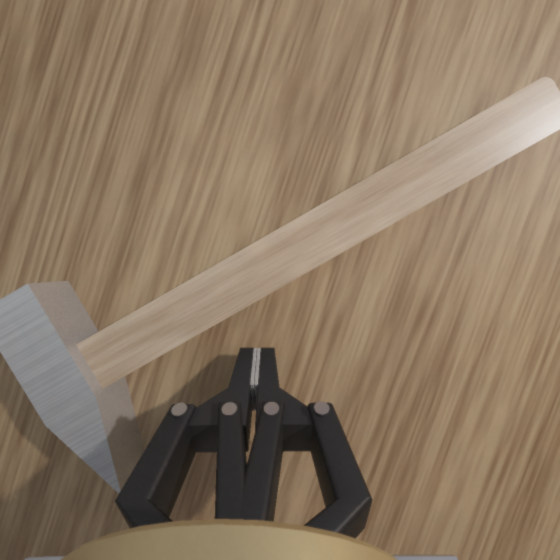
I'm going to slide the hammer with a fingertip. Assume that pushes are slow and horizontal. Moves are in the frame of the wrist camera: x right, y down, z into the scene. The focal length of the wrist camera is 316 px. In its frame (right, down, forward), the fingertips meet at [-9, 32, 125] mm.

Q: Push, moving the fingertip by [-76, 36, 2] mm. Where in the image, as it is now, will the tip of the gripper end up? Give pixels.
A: [68, 448]

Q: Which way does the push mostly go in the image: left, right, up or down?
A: left

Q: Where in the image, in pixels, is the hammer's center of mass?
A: [104, 351]

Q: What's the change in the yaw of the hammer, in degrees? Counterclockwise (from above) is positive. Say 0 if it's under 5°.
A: -38
